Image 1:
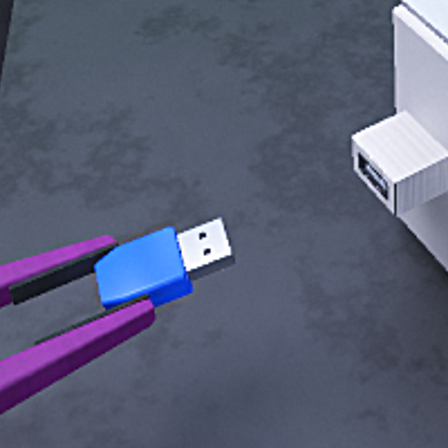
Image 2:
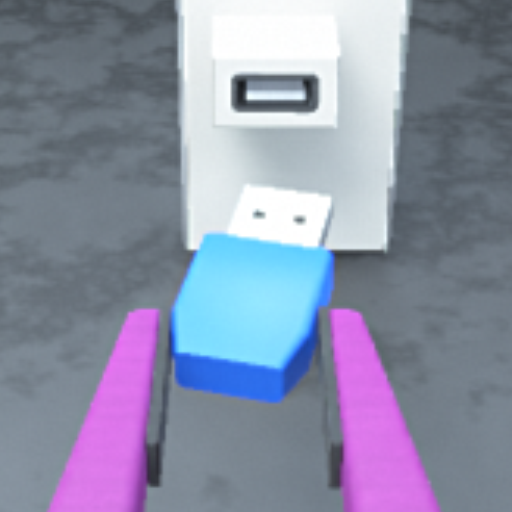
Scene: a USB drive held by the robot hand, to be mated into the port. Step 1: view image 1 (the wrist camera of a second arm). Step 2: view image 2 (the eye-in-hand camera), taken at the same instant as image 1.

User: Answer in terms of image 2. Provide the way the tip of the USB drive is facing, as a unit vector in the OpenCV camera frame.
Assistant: [0.25, -0.69, 0.68]
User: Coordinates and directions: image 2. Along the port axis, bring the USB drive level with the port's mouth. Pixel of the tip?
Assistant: (281, 72)
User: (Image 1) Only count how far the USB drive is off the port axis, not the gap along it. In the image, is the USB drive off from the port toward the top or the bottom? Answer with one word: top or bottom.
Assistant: top
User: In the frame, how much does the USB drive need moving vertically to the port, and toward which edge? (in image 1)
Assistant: 1.5 mm, toward the bottom edge
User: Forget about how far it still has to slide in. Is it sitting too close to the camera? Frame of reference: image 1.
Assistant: Yes
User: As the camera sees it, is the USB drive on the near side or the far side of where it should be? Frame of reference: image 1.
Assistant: the near side
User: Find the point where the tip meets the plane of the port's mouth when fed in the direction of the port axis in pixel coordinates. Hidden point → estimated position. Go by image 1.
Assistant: (374, 169)
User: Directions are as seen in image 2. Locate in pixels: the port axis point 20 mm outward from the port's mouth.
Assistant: (277, 148)
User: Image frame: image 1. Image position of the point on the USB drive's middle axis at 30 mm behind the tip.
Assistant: (114, 285)
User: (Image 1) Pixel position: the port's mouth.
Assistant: (373, 176)
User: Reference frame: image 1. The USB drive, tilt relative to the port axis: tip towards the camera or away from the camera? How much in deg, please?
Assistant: Towards, 16°
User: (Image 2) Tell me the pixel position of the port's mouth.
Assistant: (275, 93)
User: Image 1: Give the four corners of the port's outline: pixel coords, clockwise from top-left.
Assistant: (360, 156), (385, 184), (386, 196), (361, 168)
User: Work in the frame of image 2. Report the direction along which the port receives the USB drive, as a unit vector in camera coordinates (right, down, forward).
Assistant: [0.01, -0.58, 0.81]
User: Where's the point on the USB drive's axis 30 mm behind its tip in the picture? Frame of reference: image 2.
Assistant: (234, 359)
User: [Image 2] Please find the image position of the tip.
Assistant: (288, 203)
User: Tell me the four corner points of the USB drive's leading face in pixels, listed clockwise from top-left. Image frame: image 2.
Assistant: (245, 184), (332, 196), (331, 222), (245, 210)
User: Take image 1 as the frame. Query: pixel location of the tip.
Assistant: (228, 240)
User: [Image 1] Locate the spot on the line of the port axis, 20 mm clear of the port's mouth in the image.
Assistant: (308, 208)
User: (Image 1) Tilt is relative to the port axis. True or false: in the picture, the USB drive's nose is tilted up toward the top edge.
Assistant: False
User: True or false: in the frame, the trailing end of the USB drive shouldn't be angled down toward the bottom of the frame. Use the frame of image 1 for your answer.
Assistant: False
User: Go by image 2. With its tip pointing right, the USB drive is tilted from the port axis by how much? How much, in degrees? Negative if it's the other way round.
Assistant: 14
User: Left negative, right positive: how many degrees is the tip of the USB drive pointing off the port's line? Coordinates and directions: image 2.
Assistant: 14°
